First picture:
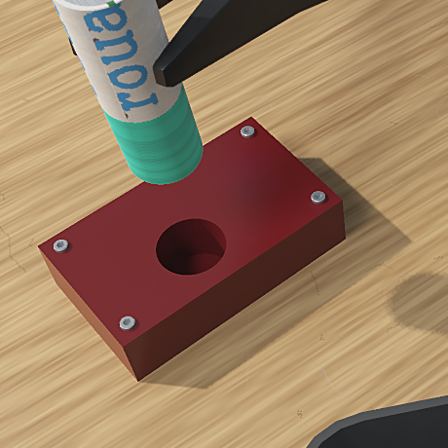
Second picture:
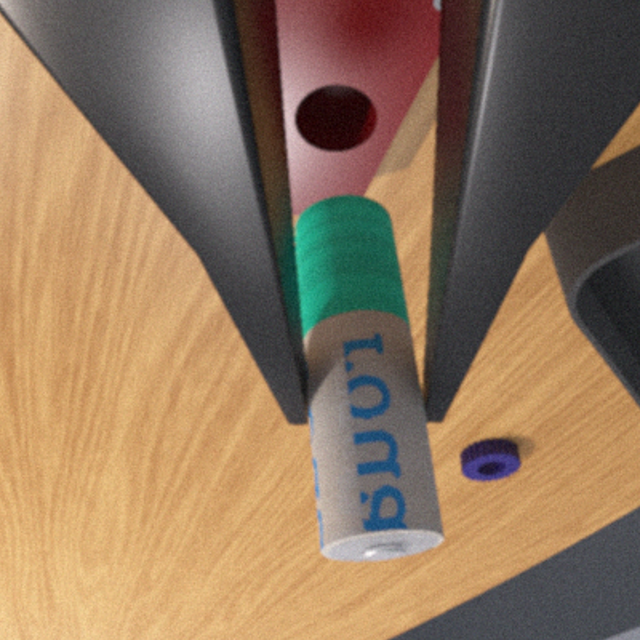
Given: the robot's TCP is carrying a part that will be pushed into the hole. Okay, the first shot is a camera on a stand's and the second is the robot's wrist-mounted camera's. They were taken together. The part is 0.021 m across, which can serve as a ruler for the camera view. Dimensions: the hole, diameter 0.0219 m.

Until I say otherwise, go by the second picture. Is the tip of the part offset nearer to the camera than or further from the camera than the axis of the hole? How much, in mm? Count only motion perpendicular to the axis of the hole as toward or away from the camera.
Further, 0.3 mm
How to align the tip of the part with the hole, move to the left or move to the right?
Left
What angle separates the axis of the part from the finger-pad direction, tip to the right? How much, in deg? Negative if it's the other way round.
-6
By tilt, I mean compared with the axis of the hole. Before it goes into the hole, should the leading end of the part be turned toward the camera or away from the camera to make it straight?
away
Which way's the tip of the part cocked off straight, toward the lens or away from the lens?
Toward
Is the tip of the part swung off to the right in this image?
No.
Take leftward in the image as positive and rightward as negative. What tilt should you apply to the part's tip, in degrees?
-4°
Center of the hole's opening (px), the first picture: (191, 246)
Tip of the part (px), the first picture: (165, 152)
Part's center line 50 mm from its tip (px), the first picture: (117, 32)
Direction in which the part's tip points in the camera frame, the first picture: [0.02, 0.42, 0.91]
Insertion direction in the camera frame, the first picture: [0.01, 0.56, 0.83]
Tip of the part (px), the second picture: (343, 226)
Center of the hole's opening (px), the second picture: (335, 119)
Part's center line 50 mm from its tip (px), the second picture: (370, 439)
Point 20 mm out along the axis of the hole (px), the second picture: (337, 161)
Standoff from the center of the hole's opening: 44.1 mm
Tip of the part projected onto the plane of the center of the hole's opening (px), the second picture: (339, 120)
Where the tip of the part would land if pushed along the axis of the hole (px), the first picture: (193, 248)
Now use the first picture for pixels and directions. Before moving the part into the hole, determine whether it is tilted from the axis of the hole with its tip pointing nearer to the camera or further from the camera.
Further
